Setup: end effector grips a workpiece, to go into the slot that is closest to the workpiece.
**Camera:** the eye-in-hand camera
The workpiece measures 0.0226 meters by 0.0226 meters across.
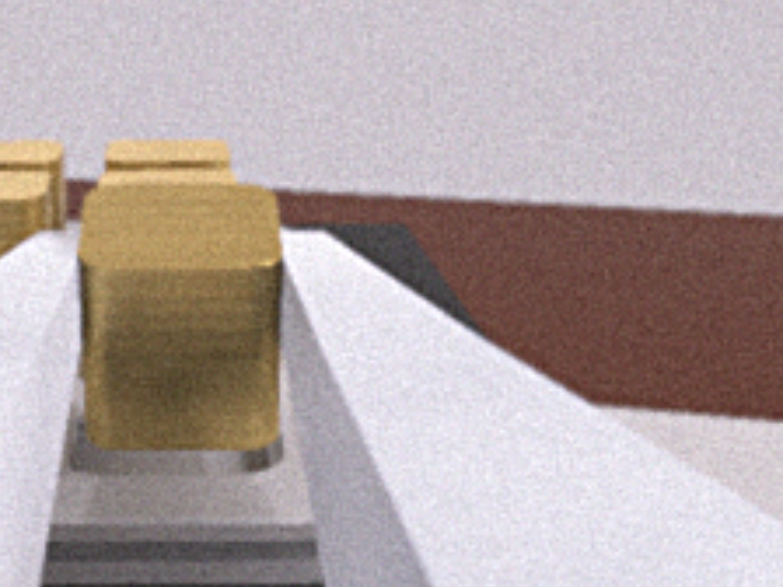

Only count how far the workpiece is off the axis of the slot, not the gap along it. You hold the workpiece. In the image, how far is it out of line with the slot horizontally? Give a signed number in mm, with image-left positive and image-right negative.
-1.5 mm
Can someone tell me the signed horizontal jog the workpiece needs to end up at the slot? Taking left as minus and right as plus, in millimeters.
-1.5 mm
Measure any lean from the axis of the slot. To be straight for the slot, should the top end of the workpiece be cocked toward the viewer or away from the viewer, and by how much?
Away from the viewer, 12°
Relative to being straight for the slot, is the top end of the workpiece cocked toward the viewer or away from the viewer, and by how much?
Toward the viewer, 12°
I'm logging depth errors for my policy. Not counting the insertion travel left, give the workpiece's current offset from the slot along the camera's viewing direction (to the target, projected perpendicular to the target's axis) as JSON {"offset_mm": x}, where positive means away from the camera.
{"offset_mm": -1.8}
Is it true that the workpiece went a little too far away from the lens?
No
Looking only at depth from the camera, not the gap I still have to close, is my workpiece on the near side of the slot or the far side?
It's on the near side.
